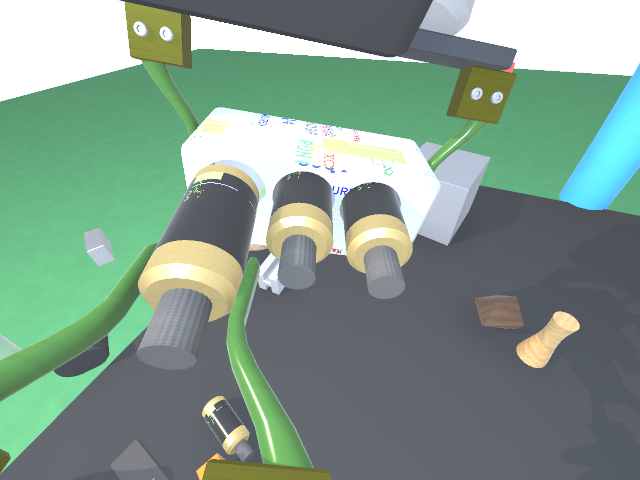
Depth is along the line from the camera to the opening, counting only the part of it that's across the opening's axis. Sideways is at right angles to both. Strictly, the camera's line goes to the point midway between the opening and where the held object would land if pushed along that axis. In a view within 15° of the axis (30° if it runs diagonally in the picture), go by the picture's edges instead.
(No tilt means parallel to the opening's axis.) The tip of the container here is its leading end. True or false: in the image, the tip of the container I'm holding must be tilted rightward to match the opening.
True

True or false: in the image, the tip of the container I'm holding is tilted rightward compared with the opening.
False

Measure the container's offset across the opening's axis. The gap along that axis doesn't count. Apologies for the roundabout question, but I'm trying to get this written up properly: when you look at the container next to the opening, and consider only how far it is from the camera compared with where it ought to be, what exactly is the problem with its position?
It's too close to the camera

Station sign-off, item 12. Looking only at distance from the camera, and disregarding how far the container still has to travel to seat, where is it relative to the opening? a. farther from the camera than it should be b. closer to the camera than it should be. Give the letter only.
b

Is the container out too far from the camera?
No
